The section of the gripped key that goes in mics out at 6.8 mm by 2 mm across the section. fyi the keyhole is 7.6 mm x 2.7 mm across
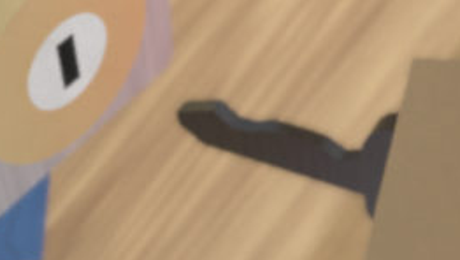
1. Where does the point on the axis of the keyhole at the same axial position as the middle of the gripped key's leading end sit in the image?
(167, 117)
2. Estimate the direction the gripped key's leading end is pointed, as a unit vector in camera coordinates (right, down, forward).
[-0.93, -0.26, 0.28]
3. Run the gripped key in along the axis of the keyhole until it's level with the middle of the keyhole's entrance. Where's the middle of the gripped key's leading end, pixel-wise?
(84, 58)
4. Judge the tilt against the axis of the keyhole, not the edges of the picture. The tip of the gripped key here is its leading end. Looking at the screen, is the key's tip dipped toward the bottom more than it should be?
Yes
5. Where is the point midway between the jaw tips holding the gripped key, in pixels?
(458, 175)
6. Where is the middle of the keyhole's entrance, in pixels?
(68, 61)
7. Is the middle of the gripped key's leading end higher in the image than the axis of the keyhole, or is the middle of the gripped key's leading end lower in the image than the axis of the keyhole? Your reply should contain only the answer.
higher
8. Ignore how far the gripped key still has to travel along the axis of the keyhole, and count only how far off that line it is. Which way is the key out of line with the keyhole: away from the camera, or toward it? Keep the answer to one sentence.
It is out of line away from the camera.
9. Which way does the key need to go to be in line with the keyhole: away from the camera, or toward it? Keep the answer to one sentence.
It needs to go toward the camera.
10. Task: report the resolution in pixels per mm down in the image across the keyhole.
8.5
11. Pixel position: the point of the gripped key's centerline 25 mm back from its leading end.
(374, 172)
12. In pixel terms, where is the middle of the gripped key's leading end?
(181, 112)
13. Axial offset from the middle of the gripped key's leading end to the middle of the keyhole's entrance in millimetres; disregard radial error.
14.9 mm
